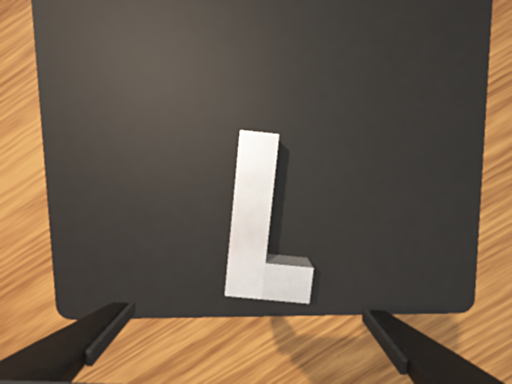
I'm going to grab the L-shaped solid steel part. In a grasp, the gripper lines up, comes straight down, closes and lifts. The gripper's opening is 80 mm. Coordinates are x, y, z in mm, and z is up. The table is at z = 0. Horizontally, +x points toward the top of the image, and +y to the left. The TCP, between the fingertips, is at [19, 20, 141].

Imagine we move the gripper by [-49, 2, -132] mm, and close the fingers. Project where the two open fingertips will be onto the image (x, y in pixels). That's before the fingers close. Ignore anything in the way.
[202, 283] and [295, 285]

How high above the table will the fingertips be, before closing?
9 mm

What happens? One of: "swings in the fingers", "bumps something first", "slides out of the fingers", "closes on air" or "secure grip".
bumps something first
